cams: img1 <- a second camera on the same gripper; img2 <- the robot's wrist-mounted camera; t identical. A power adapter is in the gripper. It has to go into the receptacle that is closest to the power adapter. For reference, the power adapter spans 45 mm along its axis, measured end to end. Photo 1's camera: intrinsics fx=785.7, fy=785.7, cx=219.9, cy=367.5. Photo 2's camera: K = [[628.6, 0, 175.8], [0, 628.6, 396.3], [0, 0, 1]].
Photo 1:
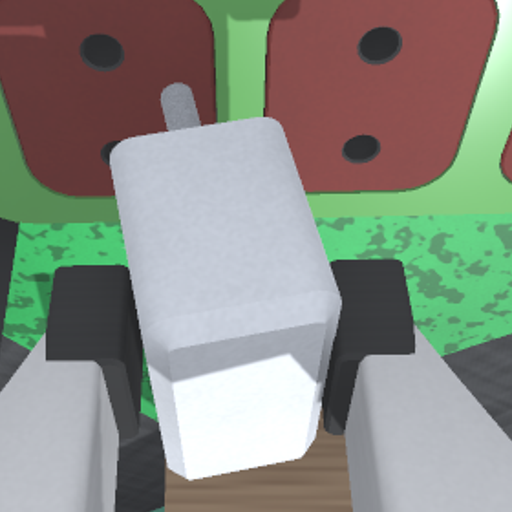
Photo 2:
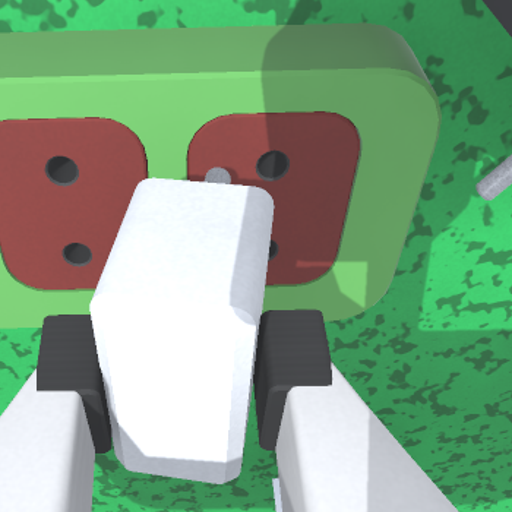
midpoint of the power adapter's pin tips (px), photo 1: (180, 146)
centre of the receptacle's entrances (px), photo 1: (111, 107)
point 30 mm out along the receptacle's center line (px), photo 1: (97, 269)
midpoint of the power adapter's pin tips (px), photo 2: (216, 223)
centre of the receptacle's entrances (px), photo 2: (267, 210)
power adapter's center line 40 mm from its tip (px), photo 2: (177, 388)
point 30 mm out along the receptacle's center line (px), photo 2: (285, 321)
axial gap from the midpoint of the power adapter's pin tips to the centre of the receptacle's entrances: 6.2 mm
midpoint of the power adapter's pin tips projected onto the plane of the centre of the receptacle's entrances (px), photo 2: (215, 203)
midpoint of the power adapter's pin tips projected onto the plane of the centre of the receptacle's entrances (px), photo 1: (180, 116)
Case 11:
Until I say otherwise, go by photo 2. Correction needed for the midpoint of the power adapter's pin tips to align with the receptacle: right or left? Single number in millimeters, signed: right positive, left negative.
9.7
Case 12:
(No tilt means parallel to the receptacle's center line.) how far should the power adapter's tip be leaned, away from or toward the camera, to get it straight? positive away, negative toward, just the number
-2.3°
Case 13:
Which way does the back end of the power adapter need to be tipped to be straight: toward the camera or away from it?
The back end needs to be tipped away from the camera.
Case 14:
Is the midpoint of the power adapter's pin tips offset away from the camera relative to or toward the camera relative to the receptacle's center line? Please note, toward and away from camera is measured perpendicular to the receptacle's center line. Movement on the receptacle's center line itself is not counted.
toward
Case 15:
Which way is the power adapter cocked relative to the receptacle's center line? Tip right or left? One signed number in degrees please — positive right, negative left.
10.7
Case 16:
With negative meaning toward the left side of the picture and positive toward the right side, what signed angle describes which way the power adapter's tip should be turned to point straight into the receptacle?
-10.7°
